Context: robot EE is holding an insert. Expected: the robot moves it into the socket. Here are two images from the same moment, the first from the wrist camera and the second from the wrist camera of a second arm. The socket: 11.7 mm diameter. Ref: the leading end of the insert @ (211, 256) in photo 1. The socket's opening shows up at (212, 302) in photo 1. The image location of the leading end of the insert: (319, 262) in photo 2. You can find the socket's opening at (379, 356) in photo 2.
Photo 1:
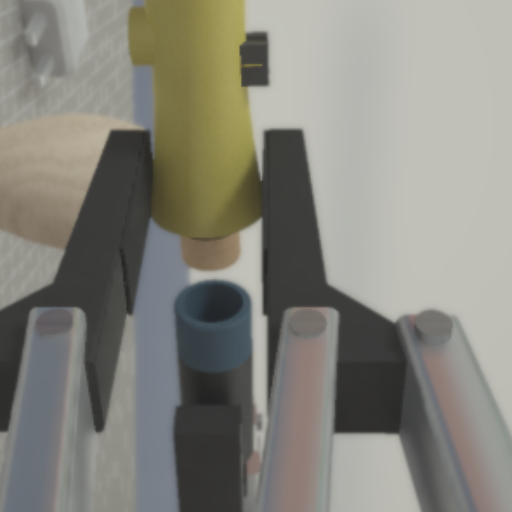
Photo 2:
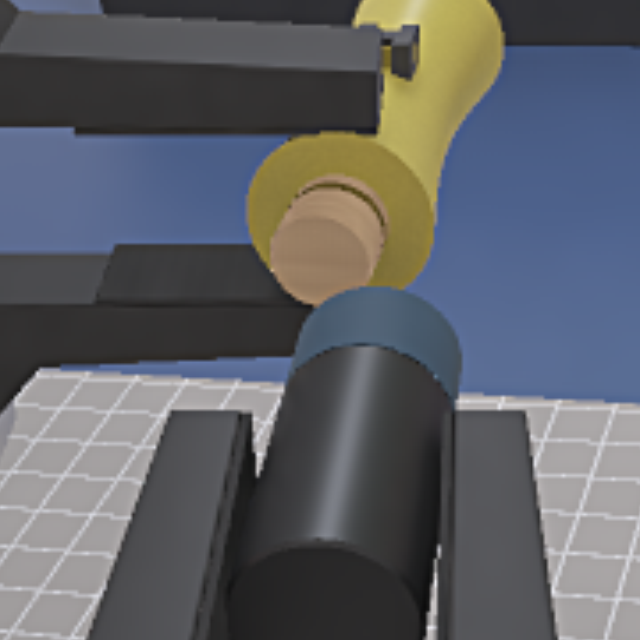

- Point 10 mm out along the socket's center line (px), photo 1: (211, 260)
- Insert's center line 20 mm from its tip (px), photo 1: (205, 154)
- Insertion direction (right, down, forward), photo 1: [0.01, 0.88, 0.47]
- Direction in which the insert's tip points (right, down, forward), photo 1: [0.04, 0.92, 0.40]
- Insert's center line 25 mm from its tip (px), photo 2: (367, 164)
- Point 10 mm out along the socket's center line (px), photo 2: (390, 304)
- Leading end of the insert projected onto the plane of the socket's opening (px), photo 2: (295, 346)
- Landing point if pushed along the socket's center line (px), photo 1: (214, 329)
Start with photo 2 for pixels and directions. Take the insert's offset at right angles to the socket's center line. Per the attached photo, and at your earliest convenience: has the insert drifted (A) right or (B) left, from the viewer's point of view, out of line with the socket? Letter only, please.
B
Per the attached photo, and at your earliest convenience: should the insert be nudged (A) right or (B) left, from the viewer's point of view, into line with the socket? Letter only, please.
A
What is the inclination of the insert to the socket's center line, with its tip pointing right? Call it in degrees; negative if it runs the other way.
-5
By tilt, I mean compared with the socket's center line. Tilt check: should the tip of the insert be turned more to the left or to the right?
right
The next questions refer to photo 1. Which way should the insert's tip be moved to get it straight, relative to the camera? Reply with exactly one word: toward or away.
away
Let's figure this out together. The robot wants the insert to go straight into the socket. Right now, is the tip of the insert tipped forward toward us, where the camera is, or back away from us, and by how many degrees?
Forward toward us, 5 degrees.
